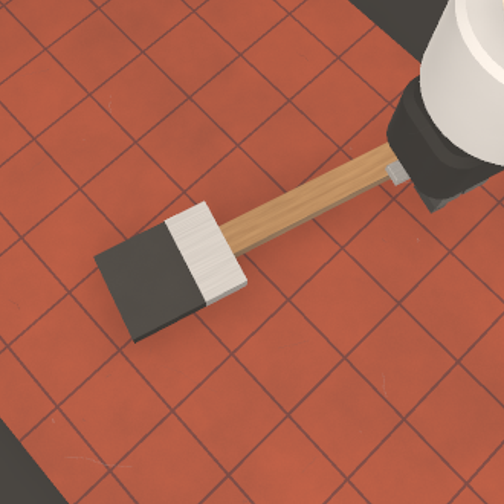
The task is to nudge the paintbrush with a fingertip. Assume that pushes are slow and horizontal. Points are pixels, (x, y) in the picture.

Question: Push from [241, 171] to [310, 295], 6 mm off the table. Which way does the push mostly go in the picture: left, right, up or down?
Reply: down

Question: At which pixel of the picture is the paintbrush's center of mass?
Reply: [232, 239]

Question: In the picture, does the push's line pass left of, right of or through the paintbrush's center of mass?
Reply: Right of it

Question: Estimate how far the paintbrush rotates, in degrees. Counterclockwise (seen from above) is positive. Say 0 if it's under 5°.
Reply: -42
